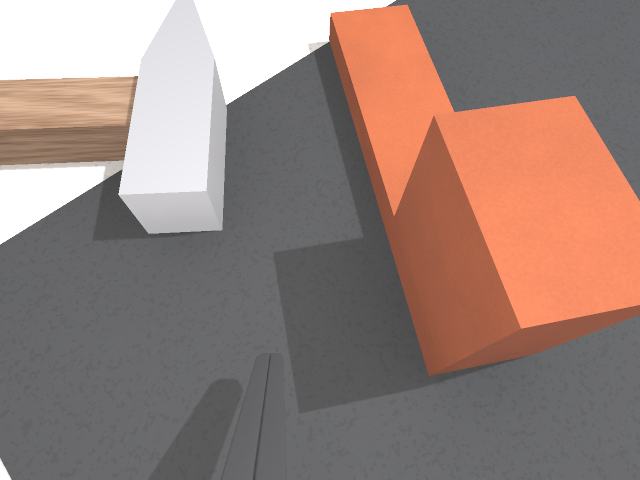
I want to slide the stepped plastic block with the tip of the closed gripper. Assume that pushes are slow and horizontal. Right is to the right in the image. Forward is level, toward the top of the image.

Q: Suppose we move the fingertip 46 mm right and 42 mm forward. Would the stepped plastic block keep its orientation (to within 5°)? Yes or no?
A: Yes
